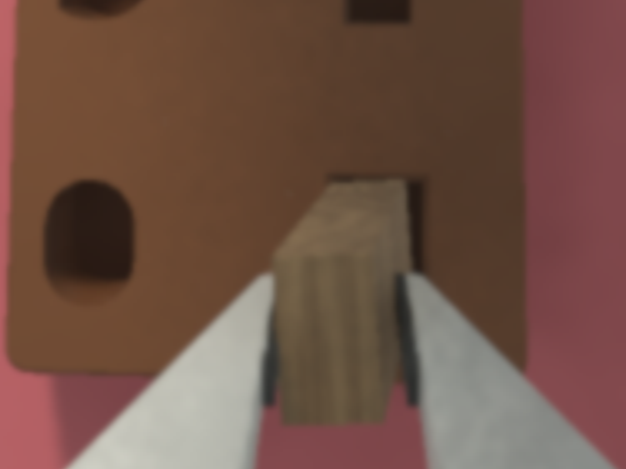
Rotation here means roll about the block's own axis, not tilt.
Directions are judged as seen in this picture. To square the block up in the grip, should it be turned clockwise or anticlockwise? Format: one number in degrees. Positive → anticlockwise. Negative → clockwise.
-4

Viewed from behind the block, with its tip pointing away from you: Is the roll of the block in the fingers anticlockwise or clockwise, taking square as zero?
anticlockwise

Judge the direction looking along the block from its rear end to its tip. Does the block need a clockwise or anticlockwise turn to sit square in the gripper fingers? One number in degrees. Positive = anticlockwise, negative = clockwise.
-4
